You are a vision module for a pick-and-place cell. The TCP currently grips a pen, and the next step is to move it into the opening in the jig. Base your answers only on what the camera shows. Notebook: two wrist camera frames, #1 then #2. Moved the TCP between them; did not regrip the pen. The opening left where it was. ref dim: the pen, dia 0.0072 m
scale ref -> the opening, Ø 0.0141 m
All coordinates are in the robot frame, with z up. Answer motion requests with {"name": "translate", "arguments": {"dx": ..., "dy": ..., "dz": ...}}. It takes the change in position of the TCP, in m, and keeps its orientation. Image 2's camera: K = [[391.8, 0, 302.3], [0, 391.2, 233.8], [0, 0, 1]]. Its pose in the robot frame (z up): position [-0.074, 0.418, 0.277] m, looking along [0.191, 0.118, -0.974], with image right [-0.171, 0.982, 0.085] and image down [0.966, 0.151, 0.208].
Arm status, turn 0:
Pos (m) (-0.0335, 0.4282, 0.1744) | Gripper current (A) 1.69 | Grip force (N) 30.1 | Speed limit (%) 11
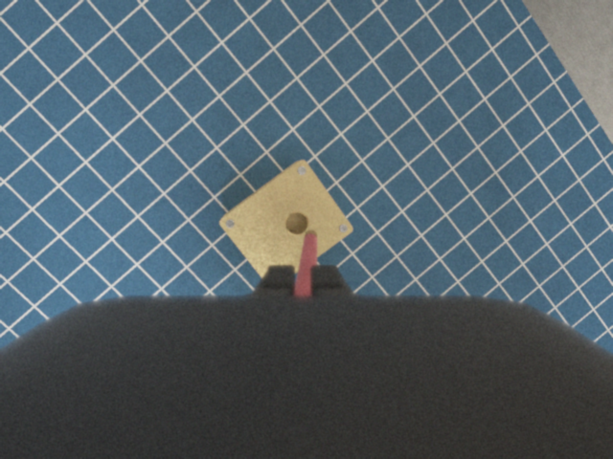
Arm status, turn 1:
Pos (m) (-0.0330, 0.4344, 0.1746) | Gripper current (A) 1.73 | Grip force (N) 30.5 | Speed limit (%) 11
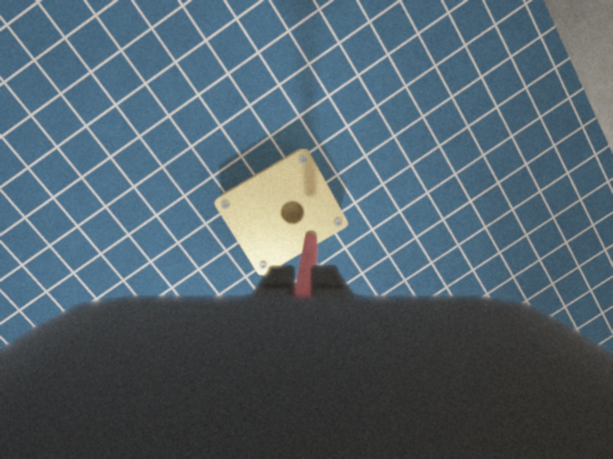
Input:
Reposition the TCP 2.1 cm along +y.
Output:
{"name": "translate", "arguments": {"dx": 0.0000, "dy": 0.0210, "dz": 0.0000}}
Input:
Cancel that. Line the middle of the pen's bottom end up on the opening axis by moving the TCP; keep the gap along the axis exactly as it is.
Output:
{"name": "translate", "arguments": {"dx": -0.0066, "dy": -0.0098, "dz": 0.0000}}
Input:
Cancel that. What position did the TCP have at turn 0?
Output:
(-0.0335, 0.4282, 0.1744)
